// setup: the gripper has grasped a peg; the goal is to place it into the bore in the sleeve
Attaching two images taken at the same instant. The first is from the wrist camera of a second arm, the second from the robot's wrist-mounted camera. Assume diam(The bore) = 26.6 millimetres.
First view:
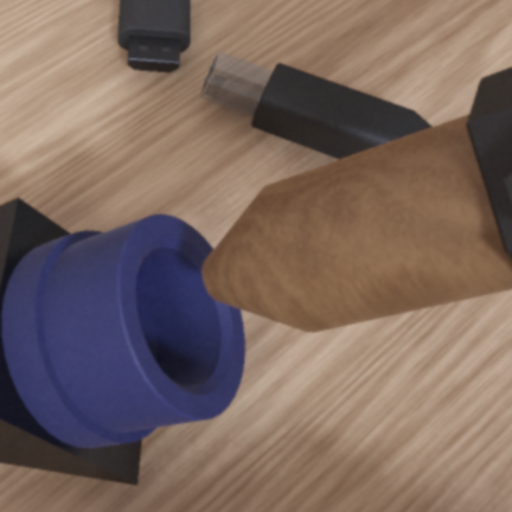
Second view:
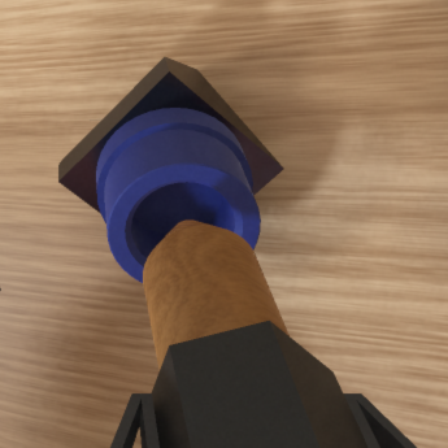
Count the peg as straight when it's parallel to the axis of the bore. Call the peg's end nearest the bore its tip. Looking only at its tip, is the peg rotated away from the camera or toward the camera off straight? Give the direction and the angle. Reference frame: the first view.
Toward the camera, 1.9°
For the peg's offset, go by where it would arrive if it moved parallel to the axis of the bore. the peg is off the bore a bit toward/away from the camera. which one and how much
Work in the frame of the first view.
toward, 1 mm
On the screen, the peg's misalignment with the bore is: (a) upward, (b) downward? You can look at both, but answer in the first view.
(a) upward
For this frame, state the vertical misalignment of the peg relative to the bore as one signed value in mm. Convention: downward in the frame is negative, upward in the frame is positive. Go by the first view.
+5 mm
